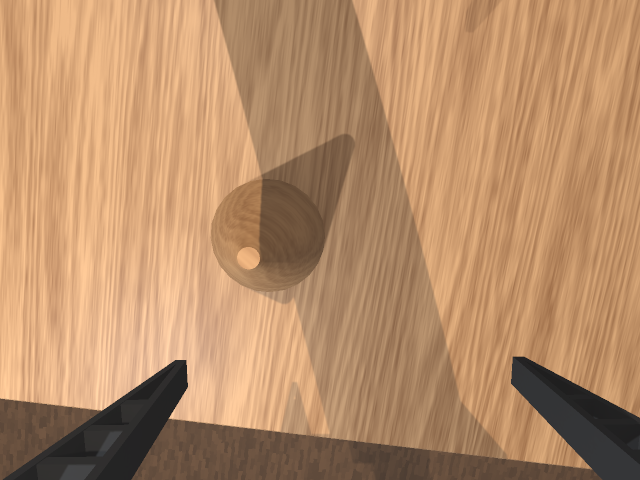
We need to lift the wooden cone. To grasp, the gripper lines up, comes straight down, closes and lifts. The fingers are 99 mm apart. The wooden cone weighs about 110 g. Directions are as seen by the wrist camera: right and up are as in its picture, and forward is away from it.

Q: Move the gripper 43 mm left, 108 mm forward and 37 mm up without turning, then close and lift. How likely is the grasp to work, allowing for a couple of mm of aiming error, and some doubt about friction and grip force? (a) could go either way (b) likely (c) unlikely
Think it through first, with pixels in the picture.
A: Open fingertips: (175, 245) and (347, 244)
Their height above the table: 62 mm
Way in: clear.
The fingers overlap it by 23 mm from their tips.
Width at the pads: 30 mm
Once gripped, the pads press on it about 25° from head-on.
Weight: about 110 g
Center of mass: (263, 241), 4 mm horizontally from the middle of where it's gripped
The pads can hold that.
Answer: b

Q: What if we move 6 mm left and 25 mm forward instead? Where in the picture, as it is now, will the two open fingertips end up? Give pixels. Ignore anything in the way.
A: (193, 350) and (461, 347)

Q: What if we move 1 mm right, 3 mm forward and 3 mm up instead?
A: (195, 360) and (511, 357)

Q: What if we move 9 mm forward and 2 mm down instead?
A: (196, 370) and (497, 367)

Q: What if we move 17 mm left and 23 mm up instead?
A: (131, 298) and (456, 295)

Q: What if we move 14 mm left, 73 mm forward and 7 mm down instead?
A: (208, 337) and (410, 335)

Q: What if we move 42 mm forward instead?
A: (221, 338) and (462, 336)

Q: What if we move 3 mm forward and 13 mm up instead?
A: (190, 329) and (506, 326)

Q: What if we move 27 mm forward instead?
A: (211, 349) and (476, 346)
